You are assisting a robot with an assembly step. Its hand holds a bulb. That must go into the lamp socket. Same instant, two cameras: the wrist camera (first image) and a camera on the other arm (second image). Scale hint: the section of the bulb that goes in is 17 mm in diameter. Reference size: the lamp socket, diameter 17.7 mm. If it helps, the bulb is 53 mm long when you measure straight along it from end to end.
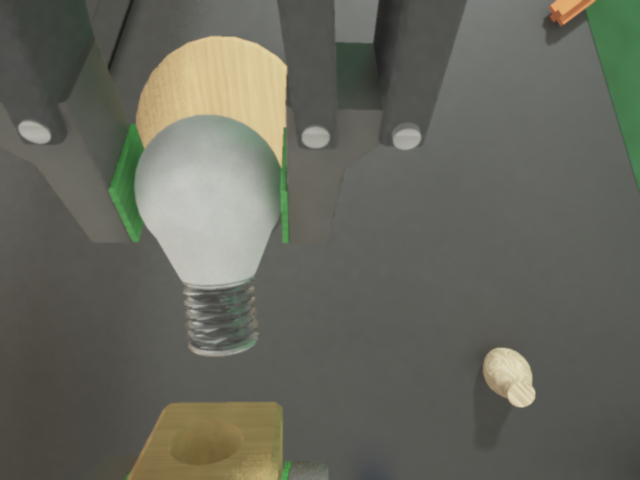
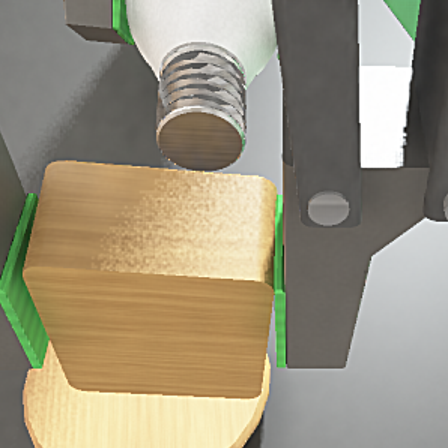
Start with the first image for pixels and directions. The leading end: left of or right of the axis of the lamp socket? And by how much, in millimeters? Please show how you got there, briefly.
Leading end at [223, 342], lamp socket at [206, 441]
Gap along the axis ≈ 24.6 mm
Pushed straight in, it lands at [226, 434]
Its miss has a component of 20.1 px right
Scale that way ≈ 4.19 px/mm
Offset = 20.1 / 4.19 = 4.8 mm
Answer: right, 4.8 mm
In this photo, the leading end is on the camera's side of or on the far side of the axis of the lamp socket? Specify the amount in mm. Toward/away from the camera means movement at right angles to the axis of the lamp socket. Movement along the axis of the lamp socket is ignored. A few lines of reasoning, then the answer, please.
The first image: leading end at [223, 342], lamp socket at [206, 441]
The second image: leading end at [200, 143], lamp socket at [163, 240]
Let g be the gap along the axis, d the offset away from the first image's camera, and s the offset to the right in the first image
s ≈ 4.8 mm
In the first image it looks 21.3 mm out along the axis: 0.83 g + 0.55 d - 0.01 s = 21.3
In the second image it looks 18.7 mm out along the axis: 0.81 g - 0.59 d - 0.03 s = 18.7
Solving: g = 24.6 mm, d = 1.8 mm
Answer: far side, 1.8 mm
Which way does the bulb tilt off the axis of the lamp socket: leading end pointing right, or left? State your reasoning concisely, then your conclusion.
Leading end at [223, 342]
50 mm back along its center line: [207, 128]
If it were straight, that would be at [217, 128]
The difference has a component of 10.3 px left
At about 4.71 px/mm, that's 10.3 / 4.71 = 2.2 mm
Its rear end leans asin(2.2 / 50) = 3° that way, so its leading end points right
Answer: right
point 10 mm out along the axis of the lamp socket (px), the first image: [205, 404]
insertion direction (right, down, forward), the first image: [-0.02, 0.98, 0.20]
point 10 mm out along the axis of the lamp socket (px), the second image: [168, 193]
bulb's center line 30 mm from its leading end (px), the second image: [204, 33]
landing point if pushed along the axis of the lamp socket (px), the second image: [190, 251]
